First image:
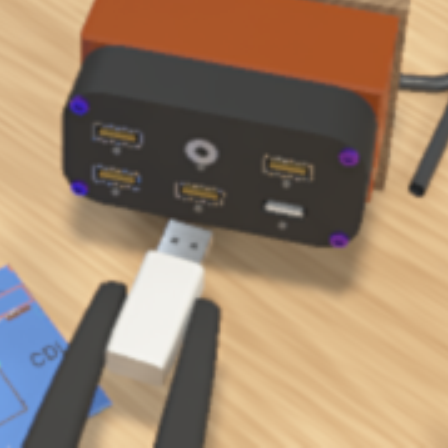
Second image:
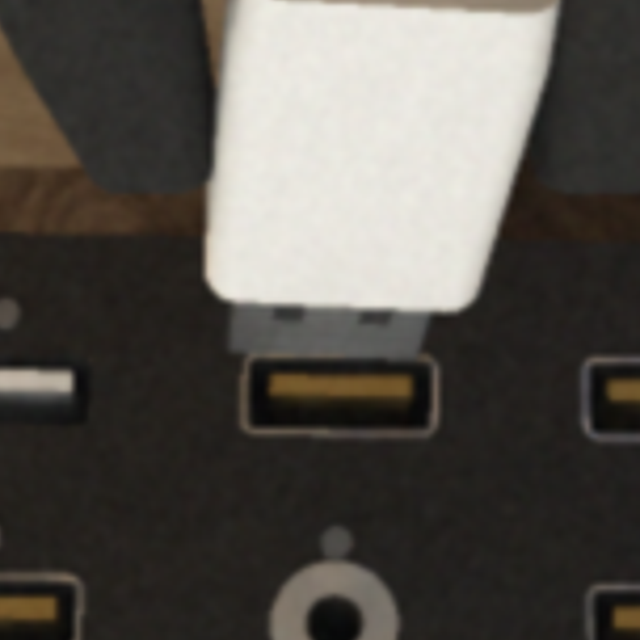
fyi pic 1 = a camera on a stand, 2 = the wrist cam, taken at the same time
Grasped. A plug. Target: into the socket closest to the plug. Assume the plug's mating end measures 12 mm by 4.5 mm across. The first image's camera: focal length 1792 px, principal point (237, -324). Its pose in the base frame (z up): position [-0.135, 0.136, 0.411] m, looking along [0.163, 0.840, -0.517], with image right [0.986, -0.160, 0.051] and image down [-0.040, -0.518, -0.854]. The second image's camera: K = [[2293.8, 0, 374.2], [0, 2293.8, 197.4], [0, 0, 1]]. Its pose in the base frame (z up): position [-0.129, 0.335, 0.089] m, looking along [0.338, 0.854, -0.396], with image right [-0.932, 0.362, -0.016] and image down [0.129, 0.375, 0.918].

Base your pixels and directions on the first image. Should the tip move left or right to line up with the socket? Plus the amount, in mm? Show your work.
Tip at (191, 230), socket at (199, 193)
Gap along the axis ≈ 12.6 mm
Pushed straight in, it lands at (202, 195)
Its miss has a component of 3.4 px right
Scale that way ≈ 3.7 px/mm
Offset = 3.4 / 3.7 = 0.9 mm
So: left, 0.9 mm
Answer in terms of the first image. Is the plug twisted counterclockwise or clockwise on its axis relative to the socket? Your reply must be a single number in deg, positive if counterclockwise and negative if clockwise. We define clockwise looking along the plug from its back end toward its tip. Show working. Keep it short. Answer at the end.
Across its tip, its midline runs from (170, 224) to (213, 236)
Matched to the socket, that would run from (170, 224) to (213, 237)
So it's rolled about 1° counterclockwise
So: +1
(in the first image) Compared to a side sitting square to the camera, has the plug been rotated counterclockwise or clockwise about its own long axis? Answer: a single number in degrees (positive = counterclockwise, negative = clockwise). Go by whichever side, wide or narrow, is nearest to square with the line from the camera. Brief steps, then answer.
Across its tip, its midline runs from (170, 224) to (213, 236)
Square to the camera, that would run from (170, 221) to (212, 239)
So it's rolled about 14° counterclockwise
So: +14
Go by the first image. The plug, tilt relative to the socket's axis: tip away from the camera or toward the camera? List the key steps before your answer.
Tip at (191, 230)
30 mm back along its center line: (151, 327)
If it were straight, that would be at (164, 321)
The difference has a component of 10.9 px away from the camera
At about 2.59 px/mm, that's 10.9 / 2.59 = 4.2 mm
Its back end leans asin(4.2 / 30) = 8° that way, so its tip points toward the camera
So: toward
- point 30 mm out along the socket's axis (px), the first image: (172, 280)
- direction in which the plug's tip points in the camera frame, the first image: [0.32, -0.58, 0.75]
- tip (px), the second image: (323, 325)
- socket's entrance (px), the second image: (339, 394)
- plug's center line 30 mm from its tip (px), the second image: (375, 64)
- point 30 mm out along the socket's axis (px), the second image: (332, 225)
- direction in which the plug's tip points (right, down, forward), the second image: [-0.11, 0.50, 0.86]
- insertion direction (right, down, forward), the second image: [0.00, 0.40, 0.92]
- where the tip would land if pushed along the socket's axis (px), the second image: (327, 389)
